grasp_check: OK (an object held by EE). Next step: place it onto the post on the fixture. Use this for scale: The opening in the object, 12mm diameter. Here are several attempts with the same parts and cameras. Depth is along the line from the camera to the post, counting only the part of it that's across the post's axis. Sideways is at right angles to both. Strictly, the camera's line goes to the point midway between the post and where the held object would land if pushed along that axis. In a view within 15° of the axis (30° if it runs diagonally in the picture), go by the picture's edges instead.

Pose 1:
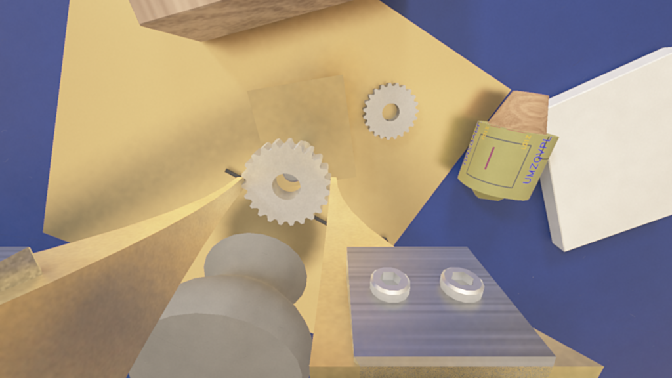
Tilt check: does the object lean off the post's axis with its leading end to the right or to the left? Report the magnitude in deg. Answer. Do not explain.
0°

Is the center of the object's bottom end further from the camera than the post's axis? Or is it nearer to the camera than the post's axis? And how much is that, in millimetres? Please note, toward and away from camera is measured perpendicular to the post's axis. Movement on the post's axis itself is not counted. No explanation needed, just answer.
Nearer, 0.1 mm

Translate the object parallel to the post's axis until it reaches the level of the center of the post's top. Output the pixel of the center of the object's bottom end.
[292, 173]

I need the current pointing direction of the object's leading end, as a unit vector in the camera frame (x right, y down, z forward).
[0.00, -0.39, 0.92]

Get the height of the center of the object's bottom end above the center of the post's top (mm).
8.1 mm

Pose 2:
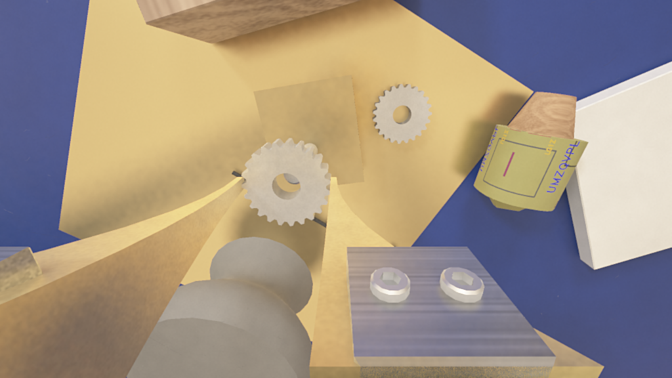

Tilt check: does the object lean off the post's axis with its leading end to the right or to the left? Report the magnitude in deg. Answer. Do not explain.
Left, 4°

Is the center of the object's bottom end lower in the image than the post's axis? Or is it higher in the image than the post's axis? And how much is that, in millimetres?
Lower, 1.3 mm

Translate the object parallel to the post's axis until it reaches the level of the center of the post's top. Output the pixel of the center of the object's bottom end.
[290, 178]

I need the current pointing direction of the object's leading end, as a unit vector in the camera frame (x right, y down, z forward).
[0.00, -0.37, 0.93]

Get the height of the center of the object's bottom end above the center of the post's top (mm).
2.4 mm

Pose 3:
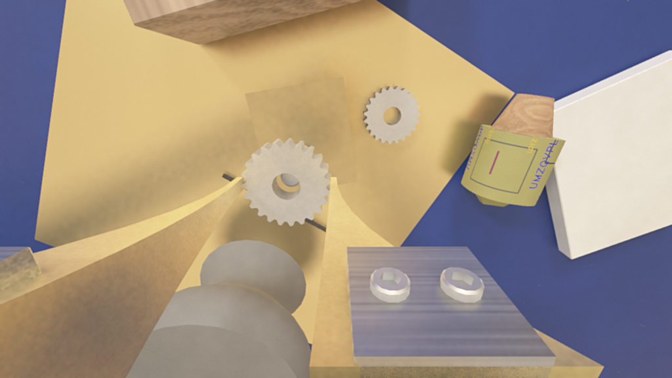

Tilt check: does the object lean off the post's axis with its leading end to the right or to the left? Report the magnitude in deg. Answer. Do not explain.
0°

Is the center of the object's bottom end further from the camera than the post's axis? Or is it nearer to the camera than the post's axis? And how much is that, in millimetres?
0.0 mm

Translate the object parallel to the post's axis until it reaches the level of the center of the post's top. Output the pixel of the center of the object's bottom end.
[290, 177]

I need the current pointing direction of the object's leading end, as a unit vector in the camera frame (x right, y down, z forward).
[0.00, -0.37, 0.93]

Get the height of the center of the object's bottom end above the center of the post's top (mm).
2.5 mm

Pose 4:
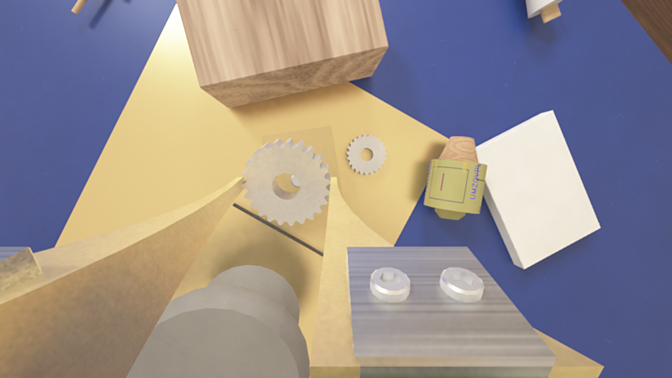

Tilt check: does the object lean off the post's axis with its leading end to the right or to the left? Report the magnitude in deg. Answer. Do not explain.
Right, 4°

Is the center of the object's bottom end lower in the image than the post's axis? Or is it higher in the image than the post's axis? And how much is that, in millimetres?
Higher, 2.0 mm

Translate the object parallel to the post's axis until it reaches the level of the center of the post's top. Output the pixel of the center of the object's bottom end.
[297, 177]

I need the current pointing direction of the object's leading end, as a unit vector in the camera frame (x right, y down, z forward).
[0.00, -0.37, 0.93]

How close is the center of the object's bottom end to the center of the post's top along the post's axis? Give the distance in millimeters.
Hard to tell when looking along the axis: roughly 49 to 67 mm. A side view would settle it.

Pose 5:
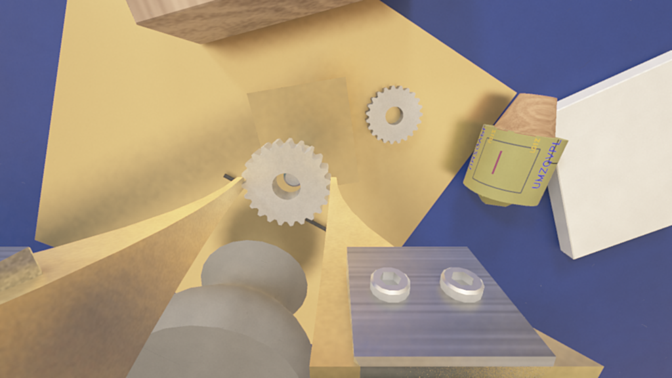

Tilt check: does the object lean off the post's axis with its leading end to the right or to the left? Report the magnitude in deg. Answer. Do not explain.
0°

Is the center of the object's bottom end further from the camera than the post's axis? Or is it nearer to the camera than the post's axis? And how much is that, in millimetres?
Further, 0.9 mm

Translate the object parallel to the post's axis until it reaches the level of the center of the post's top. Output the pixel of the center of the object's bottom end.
[290, 178]

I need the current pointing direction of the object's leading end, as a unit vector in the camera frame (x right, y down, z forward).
[0.00, -0.37, 0.93]

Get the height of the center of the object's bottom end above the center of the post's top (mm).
2.0 mm

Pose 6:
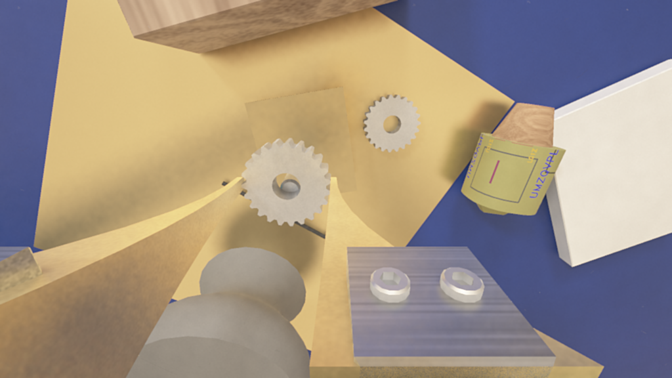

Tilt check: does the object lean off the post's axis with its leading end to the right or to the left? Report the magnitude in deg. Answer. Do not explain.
0°

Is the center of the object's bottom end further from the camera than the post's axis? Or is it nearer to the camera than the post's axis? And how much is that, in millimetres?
Nearer, 4.4 mm

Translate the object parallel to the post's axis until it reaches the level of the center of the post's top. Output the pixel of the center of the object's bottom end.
[289, 179]

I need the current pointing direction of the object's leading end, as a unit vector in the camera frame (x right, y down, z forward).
[0.00, -0.37, 0.93]

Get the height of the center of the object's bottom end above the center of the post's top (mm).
0.1 mm

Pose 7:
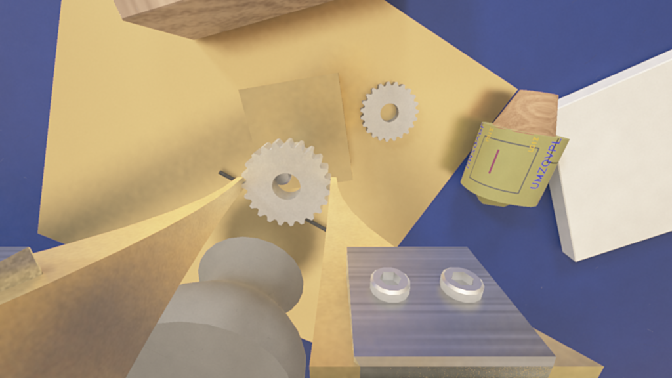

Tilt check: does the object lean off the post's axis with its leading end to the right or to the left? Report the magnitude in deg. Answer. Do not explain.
Left, 1°

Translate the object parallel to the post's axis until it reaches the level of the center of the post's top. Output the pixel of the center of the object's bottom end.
[290, 179]

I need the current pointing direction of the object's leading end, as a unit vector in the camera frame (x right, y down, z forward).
[0.00, -0.37, 0.93]

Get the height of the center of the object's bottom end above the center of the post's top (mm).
0.7 mm

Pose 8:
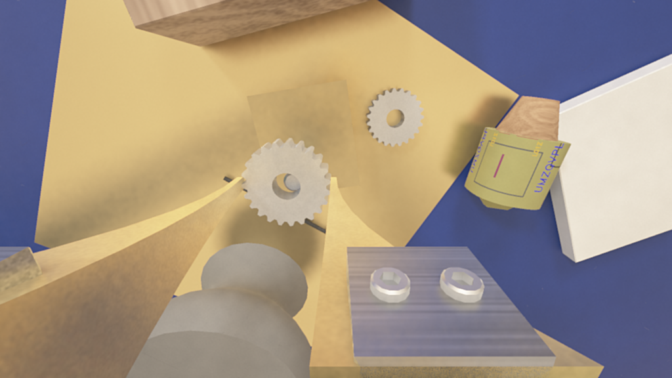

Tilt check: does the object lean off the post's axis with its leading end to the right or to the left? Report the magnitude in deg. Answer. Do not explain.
0°

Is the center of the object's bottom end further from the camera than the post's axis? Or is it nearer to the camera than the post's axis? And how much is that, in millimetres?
Nearer, 0.4 mm

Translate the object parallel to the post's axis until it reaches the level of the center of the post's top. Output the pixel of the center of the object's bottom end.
[289, 179]

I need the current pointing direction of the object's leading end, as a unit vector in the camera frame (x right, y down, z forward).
[0.00, -0.37, 0.93]

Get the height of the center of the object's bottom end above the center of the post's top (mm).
0.2 mm
